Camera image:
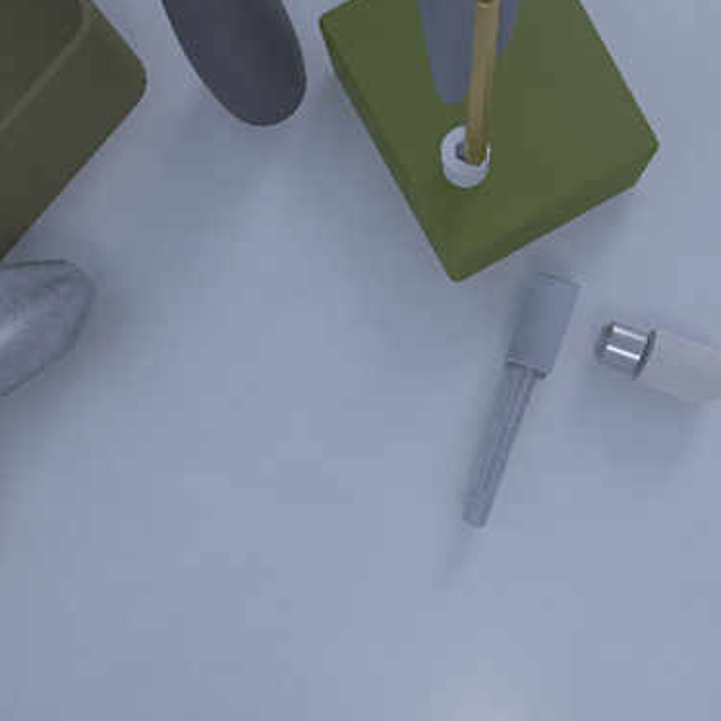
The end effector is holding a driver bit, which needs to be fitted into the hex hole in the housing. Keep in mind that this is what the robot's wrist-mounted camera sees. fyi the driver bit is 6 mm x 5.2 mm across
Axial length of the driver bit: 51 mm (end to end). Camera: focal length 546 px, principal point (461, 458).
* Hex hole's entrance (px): (465, 150)
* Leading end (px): (475, 156)
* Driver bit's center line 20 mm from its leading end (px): (477, 108)
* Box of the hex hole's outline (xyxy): [455, 139, 475, 161]
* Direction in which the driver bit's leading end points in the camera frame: [0.00, 0.00, 1.00]
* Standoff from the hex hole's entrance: 1.7 mm
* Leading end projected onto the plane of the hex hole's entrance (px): (475, 160)
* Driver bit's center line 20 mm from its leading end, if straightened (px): (477, 108)

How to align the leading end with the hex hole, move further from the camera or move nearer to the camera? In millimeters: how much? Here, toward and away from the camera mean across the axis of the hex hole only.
2.5 mm further

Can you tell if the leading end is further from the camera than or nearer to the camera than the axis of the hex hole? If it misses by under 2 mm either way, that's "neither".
Nearer

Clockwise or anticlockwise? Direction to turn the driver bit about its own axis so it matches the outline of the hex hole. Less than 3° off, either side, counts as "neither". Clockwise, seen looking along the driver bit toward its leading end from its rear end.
Clockwise

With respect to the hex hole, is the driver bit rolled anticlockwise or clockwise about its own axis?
Anticlockwise
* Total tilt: 0°
